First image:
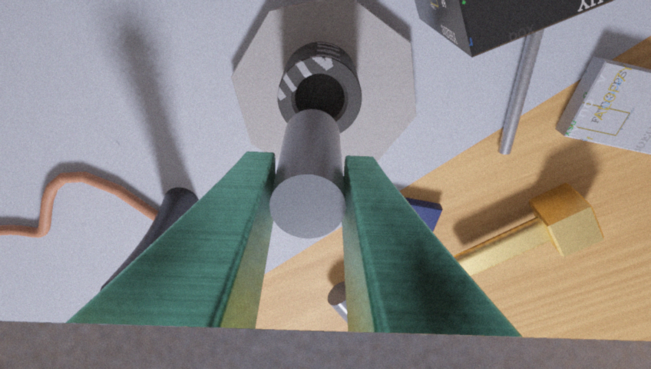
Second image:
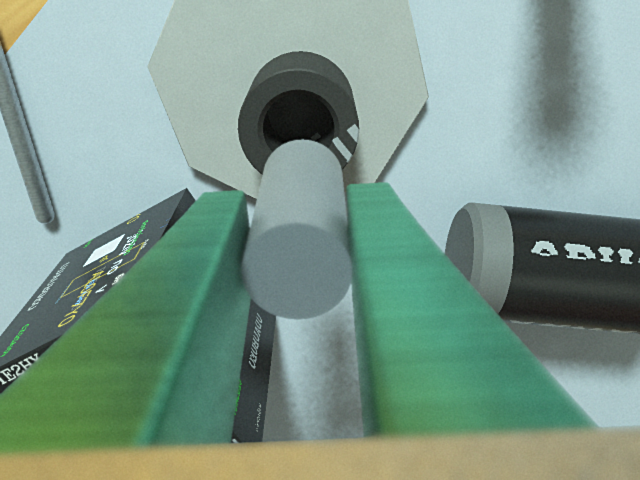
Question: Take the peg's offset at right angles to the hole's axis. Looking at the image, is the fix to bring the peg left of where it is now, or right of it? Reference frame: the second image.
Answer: The fix is to bring it left.
